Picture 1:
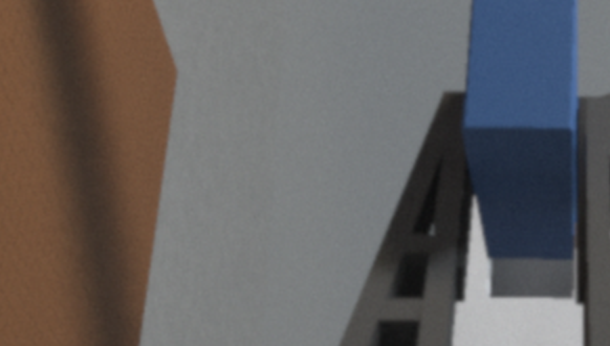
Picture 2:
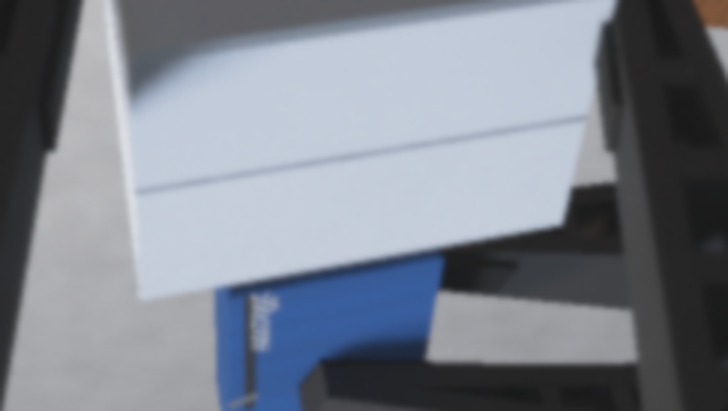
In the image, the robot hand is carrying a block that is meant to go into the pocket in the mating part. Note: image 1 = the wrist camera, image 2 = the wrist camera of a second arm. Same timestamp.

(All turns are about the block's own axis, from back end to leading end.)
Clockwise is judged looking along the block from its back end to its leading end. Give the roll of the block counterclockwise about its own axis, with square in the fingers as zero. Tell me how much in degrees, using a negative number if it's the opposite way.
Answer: 0

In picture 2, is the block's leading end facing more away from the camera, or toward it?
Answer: Toward

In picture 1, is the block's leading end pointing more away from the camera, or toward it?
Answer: Away
